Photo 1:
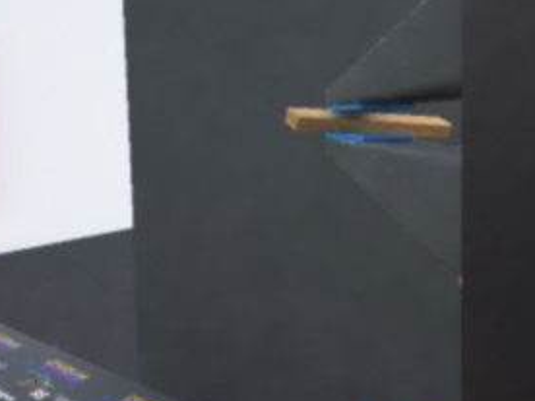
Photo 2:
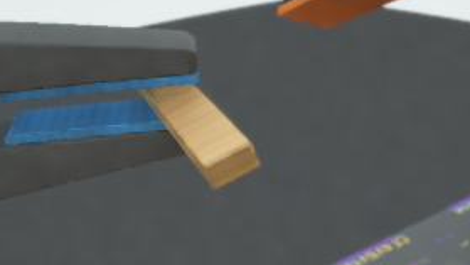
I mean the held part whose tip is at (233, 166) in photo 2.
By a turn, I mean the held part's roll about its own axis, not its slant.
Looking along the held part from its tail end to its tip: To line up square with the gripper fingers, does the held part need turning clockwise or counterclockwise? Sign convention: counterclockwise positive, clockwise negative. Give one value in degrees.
+19.4

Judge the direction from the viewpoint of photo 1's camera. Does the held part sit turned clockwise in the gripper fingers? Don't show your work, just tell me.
Yes

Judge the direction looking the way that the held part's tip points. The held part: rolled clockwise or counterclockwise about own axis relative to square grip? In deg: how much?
Clockwise, 19.4 degrees

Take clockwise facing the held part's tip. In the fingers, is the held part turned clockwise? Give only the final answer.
No
